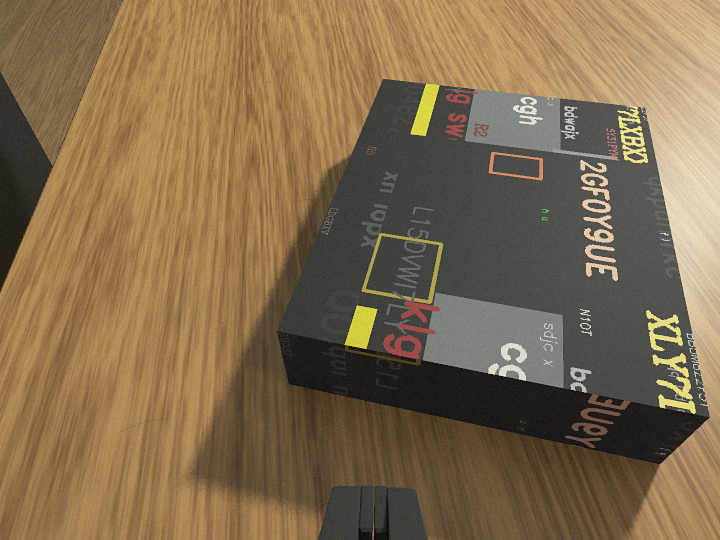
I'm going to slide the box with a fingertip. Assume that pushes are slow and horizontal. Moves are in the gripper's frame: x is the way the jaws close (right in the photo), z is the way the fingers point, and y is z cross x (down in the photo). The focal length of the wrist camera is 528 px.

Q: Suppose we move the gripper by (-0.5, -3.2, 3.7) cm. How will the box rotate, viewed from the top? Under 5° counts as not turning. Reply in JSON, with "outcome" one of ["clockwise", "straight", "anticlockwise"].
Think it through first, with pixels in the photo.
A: The push goes from (373, 495) to (358, 301).
In the photo, it goes mostly up.
The center of mass is at (490, 228). Projected to the push's height, it's at (492, 216).
The push's line passes left of the center of mass.
Pushing up, left of the center of mass, turns it clockwise.
Answer: {"outcome": "clockwise"}
